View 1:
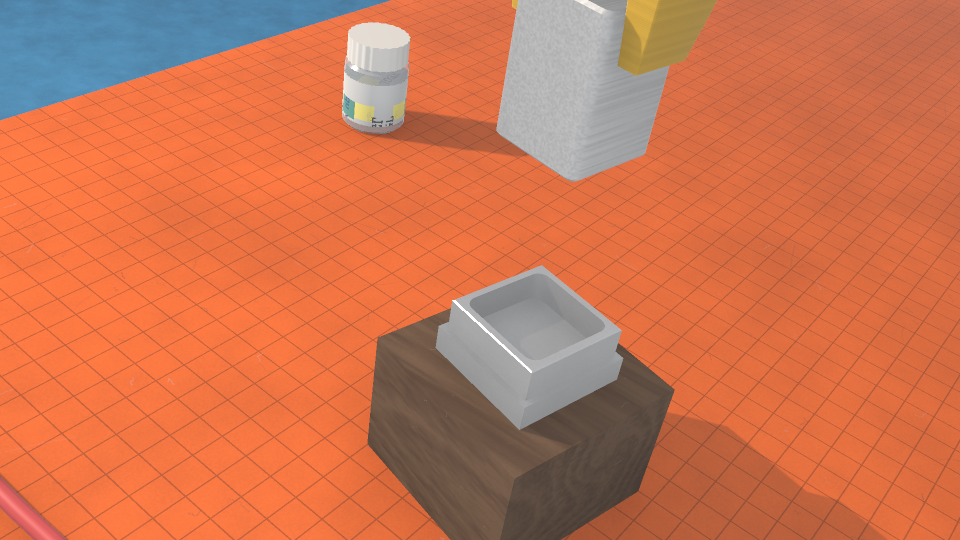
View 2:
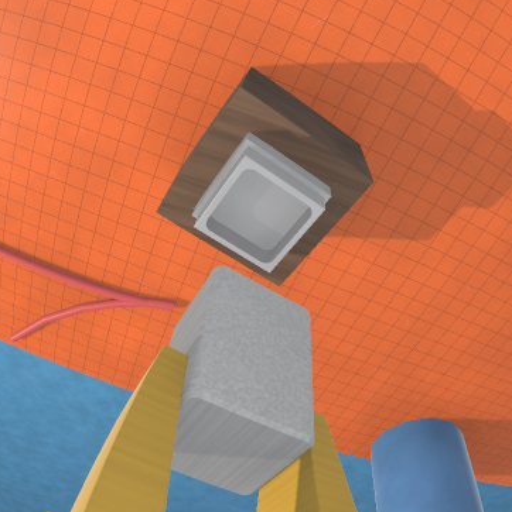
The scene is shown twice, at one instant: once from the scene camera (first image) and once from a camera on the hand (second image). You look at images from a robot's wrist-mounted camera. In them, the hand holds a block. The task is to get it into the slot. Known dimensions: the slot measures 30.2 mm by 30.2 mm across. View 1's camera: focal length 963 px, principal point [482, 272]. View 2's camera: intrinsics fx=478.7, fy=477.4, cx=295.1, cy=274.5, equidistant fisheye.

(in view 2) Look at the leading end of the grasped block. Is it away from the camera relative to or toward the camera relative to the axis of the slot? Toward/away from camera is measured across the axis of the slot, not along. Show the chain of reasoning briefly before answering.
View 2: leading end at [240, 321], slot at [258, 218]
View 1: leading end at [570, 143], slot at [537, 314]
Let g be the gap along the axis, d the offset away from view 2's camera, and s the offset to the right in view 2
s ≈ -1.0 mm
In view 2 it looks 28.3 mm out along the axis: 0.47 g + 0.88 d + 0.01 s = 28.3
In view 1 it looks 43.8 mm out along the axis: 0.78 g - 0.61 d - 0.15 s = 43.8
Solving: g = 57.2 mm, d = 1.6 mm
=> Away
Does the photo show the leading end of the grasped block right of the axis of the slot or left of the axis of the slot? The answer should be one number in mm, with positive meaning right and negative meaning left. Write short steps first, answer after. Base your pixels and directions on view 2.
Leading end at [240, 321], slot at [258, 218]
Gap along the axis ≈ 57.2 mm
Pushed straight in, it lands at [255, 221]
Its miss has a component of 2.6 px left
Scale that way ≈ 2.71 px/mm
Offset = 2.6 / 2.71 = 1.0 mm
=> -1.0
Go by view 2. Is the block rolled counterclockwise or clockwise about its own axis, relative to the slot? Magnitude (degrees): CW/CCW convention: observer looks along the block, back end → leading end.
3° counterclockwise
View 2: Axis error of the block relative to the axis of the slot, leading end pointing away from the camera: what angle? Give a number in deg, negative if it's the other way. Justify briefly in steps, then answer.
If it were straight, the block would be seen about 41° from end-on
It's seen about 41° from end-on
Its back end leans 41 - 41 = 0°
=> 0
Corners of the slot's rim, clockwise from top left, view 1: [464, 301], [541, 270], [610, 327], [532, 363]
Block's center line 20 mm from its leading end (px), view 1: [586, 71]
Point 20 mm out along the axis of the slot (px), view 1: [549, 259]
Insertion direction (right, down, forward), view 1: [-0.14, 0.79, 0.60]
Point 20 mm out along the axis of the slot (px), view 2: [254, 246]
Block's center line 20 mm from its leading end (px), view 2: [232, 375]
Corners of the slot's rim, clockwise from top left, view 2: [247, 165], [315, 211], [268, 266], [202, 226]
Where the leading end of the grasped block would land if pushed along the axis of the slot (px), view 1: [532, 316]
